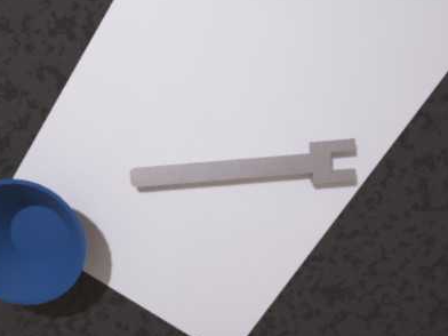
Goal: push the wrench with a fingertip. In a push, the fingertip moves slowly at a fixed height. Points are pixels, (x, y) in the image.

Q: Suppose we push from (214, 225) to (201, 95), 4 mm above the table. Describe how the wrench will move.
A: It slides, and turns clockwise by about 45° (seen from above).
